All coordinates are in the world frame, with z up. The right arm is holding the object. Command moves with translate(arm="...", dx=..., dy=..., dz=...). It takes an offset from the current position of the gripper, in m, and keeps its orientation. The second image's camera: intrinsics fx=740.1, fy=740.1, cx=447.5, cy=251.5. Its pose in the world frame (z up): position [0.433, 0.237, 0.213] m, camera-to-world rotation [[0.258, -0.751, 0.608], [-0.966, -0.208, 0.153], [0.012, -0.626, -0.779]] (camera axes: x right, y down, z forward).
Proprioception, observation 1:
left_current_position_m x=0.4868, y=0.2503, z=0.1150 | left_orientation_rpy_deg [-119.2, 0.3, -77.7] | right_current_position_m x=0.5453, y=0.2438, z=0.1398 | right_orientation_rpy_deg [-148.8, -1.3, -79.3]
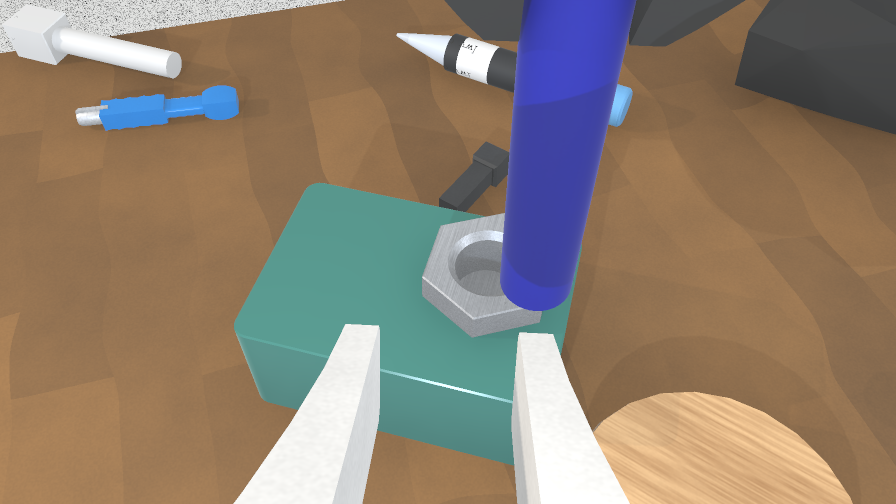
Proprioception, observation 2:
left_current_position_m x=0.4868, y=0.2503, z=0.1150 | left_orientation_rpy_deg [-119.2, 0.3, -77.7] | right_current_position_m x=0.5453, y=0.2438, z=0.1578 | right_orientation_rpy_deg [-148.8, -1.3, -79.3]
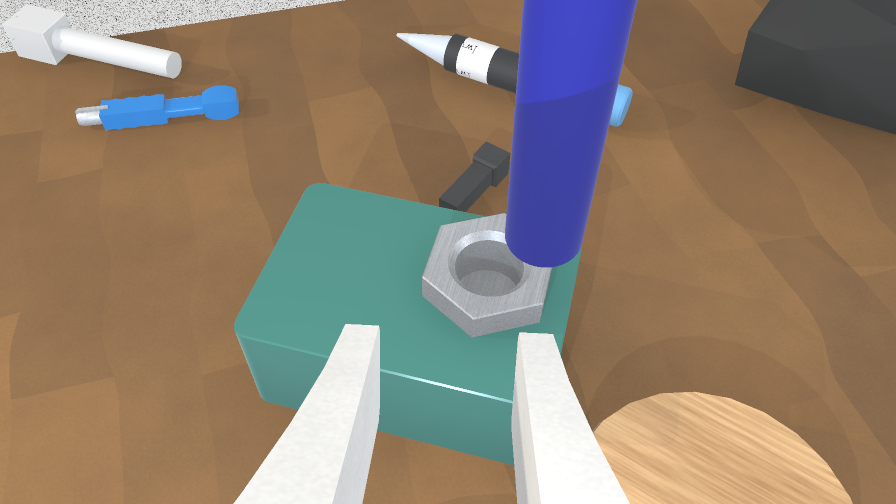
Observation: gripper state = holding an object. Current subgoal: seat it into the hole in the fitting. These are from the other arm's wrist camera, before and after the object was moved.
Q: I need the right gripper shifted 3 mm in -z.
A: translate(arm="right", dx=0.0000, dy=0.0000, dz=-0.0030)

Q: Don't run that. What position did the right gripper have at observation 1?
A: x=0.5453, y=0.2438, z=0.1398

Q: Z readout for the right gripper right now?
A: 0.1578 m
